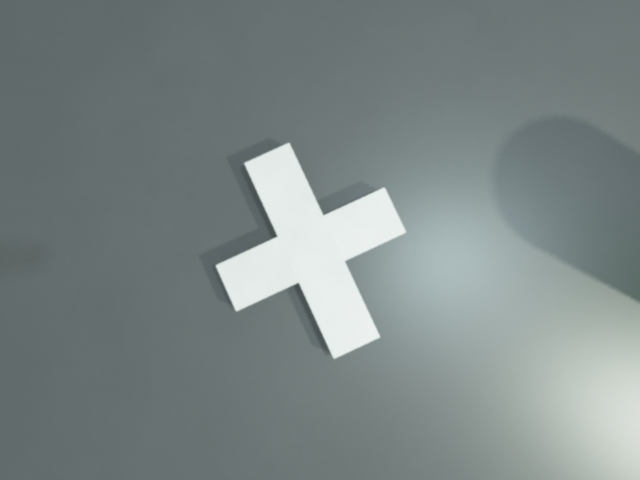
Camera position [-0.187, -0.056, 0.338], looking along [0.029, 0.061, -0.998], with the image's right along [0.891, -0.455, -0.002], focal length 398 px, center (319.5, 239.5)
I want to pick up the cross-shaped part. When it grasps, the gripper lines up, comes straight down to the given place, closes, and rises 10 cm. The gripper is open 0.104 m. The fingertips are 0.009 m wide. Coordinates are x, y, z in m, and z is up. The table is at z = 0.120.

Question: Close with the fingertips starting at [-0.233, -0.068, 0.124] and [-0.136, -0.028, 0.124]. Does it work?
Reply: Yes.
